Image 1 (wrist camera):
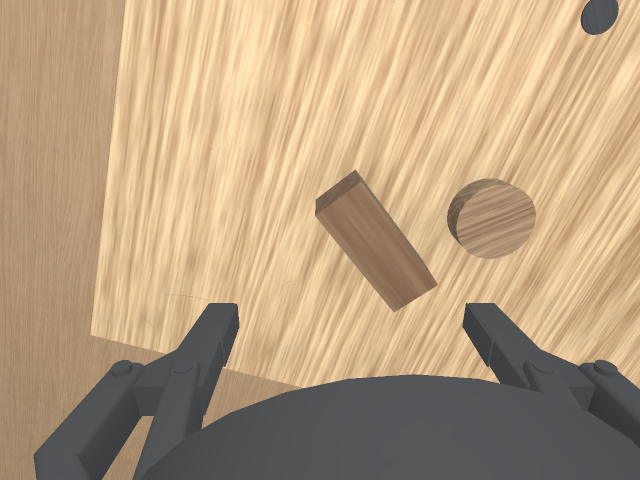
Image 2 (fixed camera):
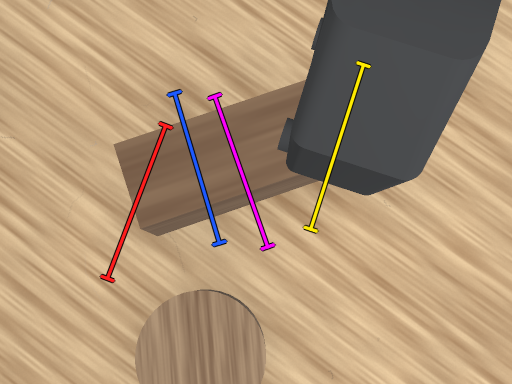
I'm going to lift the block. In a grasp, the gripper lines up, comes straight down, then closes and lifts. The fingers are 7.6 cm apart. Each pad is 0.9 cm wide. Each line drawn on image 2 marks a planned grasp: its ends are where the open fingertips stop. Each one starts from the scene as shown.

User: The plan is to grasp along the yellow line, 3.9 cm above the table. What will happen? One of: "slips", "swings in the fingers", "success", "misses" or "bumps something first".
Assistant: slips

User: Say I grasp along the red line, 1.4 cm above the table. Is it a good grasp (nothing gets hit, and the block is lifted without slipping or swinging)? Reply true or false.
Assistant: false
